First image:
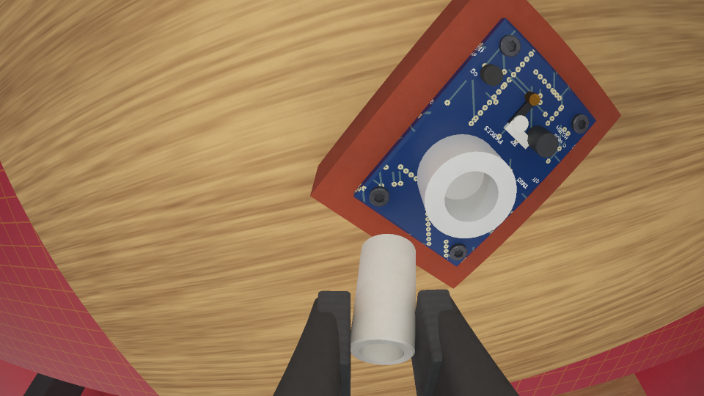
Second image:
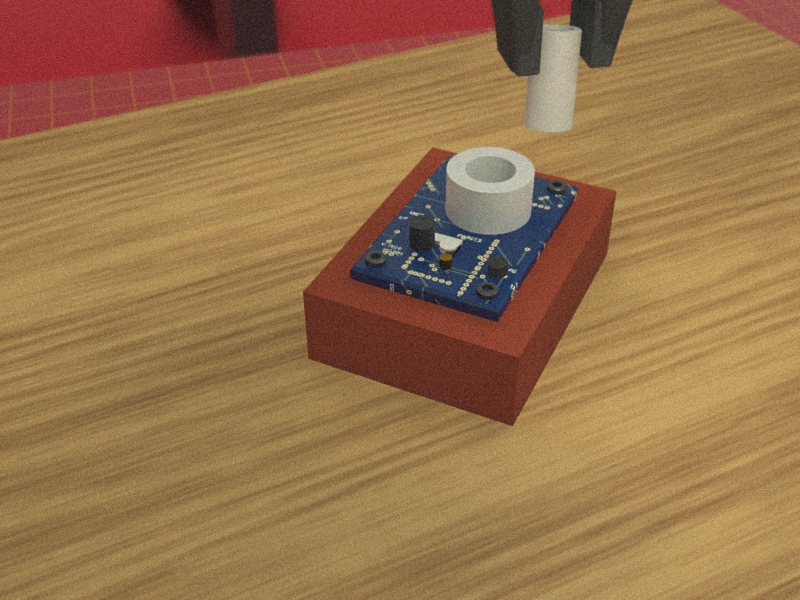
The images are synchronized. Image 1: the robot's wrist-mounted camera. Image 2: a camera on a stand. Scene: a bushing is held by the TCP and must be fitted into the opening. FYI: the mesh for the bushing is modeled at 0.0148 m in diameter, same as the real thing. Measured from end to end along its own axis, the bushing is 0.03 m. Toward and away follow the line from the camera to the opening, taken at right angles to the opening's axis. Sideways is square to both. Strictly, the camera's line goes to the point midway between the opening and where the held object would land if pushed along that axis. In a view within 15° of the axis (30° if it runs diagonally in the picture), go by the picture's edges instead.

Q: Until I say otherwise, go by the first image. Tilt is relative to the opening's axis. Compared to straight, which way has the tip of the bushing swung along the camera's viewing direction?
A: Toward the camera

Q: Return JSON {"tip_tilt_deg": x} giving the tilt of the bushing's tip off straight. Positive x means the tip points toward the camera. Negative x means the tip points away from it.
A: {"tip_tilt_deg": 12}
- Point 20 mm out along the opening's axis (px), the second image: [494, 108]
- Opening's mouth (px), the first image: [472, 197]

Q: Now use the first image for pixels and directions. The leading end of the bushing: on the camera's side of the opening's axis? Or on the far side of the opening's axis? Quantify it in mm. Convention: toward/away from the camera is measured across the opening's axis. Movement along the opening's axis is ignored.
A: Far side, 6.1 mm

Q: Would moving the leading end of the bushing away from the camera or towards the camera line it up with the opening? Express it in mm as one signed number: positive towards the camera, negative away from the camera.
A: +6.1
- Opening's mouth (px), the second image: [490, 169]
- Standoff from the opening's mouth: 3.8 mm
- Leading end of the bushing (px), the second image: [547, 126]

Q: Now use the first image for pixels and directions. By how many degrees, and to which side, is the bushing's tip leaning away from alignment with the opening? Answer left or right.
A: 10 degrees, right

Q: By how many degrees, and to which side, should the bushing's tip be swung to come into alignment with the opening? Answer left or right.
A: 10 degrees, left
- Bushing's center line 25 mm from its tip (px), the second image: [555, 43]
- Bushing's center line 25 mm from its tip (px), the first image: [383, 335]
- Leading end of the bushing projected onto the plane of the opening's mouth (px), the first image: [387, 244]
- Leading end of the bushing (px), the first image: [388, 252]
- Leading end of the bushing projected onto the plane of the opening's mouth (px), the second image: [546, 137]

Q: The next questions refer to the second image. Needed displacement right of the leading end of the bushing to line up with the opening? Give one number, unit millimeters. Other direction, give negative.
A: -16.1

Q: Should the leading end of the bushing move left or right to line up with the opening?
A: Left

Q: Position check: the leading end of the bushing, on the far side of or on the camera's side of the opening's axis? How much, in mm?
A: Far side, 21.2 mm

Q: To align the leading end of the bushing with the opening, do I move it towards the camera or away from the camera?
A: Towards
